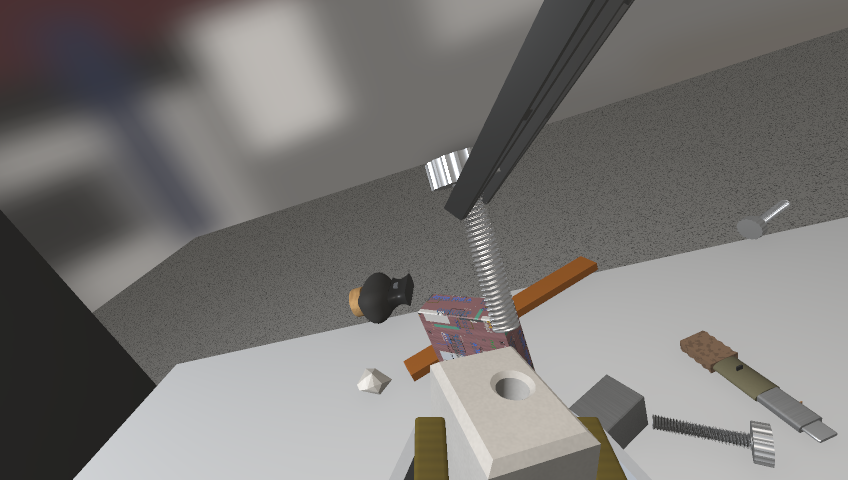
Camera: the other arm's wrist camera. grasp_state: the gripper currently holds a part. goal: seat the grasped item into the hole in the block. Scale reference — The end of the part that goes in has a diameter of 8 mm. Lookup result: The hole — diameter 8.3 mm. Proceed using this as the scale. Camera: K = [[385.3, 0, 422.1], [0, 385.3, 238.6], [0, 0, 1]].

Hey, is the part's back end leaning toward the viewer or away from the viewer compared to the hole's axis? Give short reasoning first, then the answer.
If it were straight, the part would be seen about 59° from end-on
It's seen about 72° from end-on
Its back end leans 72 - 59 = 13° away from the viewer, so its leading end points toward the viewer
So: Away
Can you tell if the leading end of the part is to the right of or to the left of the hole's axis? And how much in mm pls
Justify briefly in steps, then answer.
Leading end at [506, 328], hole at [512, 384]
Gap along the axis ≈ 6.5 mm
Pushed straight in, it lands at [505, 348]
Its miss has a component of 8.4 px to the left
Scale that way ≈ 3.91 px/mm
Offset = 8.4 / 3.91 = 2.1 mm
So: Left, 2.1 mm
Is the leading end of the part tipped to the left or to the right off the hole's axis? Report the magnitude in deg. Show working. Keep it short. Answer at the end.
Leading end at [506, 328]
30 mm back along its center line: [477, 223]
If it were straight, that would be at [509, 223]
The difference has a component of 33.7 px to the left
At about 3.87 px/mm, that's 33.7 / 3.87 = 8.7 mm
Its back end leans asin(8.7 / 30) = 17° that way, so its leading end points to the right
So: Right, 17°
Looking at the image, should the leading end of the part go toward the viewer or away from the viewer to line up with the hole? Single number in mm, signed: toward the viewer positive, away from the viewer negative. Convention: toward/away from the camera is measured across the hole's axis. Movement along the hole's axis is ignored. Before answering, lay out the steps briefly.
Leading end at [506, 328], hole at [512, 384]
Gap along the axis ≈ 6.5 mm
Pushed straight in, it lands at [505, 348]
Its miss has a component of 35.2 px away from the viewer
Scale that way ≈ 2.35 px/mm
Offset = 35.2 / 2.35 = 15.0 mm
So: +15.0
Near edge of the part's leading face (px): [505, 333]
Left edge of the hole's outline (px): [495, 382]
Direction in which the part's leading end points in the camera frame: [0.27, 0.96, 0.04]
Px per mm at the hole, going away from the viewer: 2.7
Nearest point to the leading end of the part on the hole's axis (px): [513, 361]
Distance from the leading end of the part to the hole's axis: 15.1 mm
